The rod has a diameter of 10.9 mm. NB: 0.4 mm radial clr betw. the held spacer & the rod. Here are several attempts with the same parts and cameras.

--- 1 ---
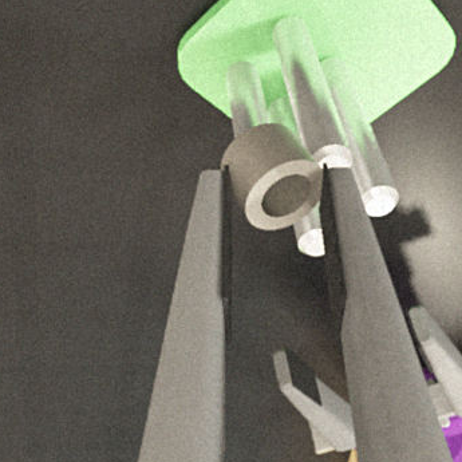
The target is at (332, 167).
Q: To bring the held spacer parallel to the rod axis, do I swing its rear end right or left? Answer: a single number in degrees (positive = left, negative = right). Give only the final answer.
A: 17
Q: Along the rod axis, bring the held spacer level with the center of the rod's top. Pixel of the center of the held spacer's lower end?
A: (257, 147)

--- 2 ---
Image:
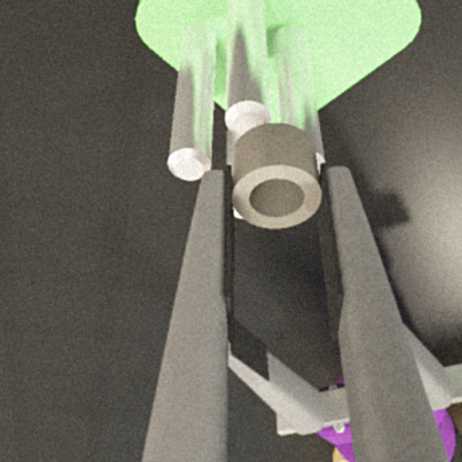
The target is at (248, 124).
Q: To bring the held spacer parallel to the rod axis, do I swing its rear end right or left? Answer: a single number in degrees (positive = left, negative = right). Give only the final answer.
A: 0
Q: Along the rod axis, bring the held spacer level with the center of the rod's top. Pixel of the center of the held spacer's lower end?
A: (272, 123)

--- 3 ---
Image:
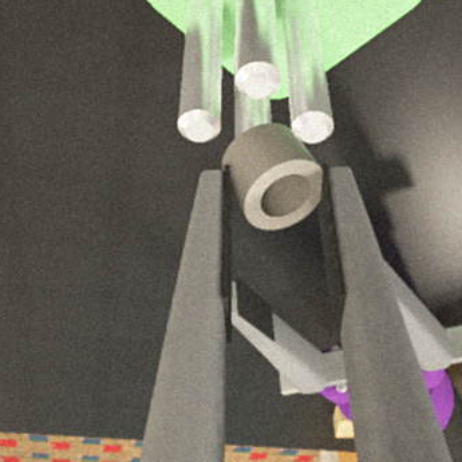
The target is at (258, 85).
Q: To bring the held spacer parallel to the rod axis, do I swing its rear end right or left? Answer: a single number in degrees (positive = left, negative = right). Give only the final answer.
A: 21
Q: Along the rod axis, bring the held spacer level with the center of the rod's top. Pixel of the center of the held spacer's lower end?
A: (258, 101)
